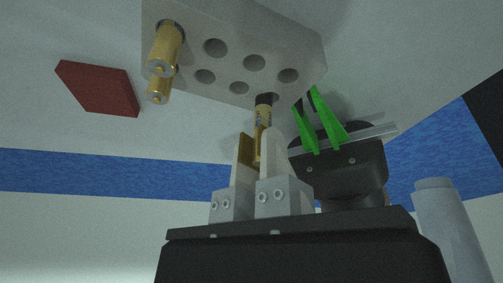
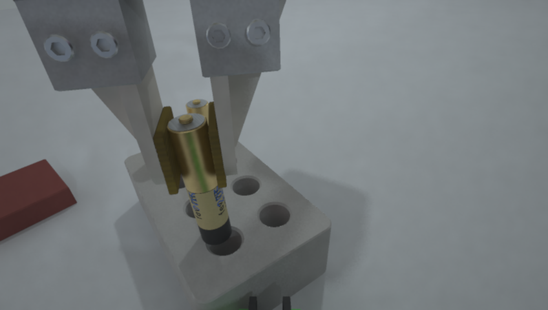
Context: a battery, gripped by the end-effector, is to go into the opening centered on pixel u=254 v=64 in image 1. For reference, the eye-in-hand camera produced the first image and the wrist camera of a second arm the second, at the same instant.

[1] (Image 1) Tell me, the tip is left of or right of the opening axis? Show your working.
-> Tip at [263, 98], opening at [254, 64]
Gap along the axis ≈ 0.3 mm
Pushed straight in, it lands at [263, 98]
Its miss has a component of 9.2 px right
Scale that way ≈ 1.75 px/mm
Offset = 9.2 / 1.75 = 5.3 mm
=> right
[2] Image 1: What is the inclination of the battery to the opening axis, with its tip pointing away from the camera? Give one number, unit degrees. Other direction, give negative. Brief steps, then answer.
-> Tip at [263, 98]
10 mm back along its center line: [263, 111]
If it were straight, that would be at [263, 111]
The difference has a component of 0.3 px away from the camera
At about 0.98 px/mm, that's 0.3 / 0.98 = 0.3 mm
Its back end leans asin(0.3 / 10) = 2° that way, so its tip points toward the camera
=> -2
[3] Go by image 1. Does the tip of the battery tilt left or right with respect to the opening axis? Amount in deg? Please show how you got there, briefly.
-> Tip at [263, 98]
10 mm back along its center line: [263, 111]
If it were straight, that would be at [263, 111]
The difference has a component of 0.5 px left
At about 1.66 px/mm, that's 0.5 / 1.66 = 0.3 mm
Its back end leans asin(0.3 / 10) = 2° that way, so its tip points right
=> right, 2 degrees
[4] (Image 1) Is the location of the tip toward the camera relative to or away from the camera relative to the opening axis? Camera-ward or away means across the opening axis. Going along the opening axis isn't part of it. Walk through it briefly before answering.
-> Image 1: tip at [263, 98], opening at [254, 64]
Image 2: tip at [216, 233], opening at [245, 185]
Let g be the gap along the axis, d the offset away from image 1's camera, and s the offset to the right in image 1
s ≈ 5.2 mm
In image 1 it looks 19.9 mm out along the axis: 0.67 g + 0.74 d - 0.02 s = 19.9
In image 2 it looks -15.5 mm out along the axis: 0.77 g - 0.51 d - 0.38 s = -15.5
Solving: g = 0.2 mm, d = 26.8 mm
=> away
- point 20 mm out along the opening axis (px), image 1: [253, 94]
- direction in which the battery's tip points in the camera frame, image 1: [0.05, -0.89, 0.45]
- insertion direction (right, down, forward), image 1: [0.02, -0.88, 0.47]
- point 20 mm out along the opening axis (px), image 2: [241, 144]
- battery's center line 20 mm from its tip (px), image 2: [205, 190]
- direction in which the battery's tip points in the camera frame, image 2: [0.08, 0.81, 0.59]
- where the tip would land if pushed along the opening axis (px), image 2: [217, 234]
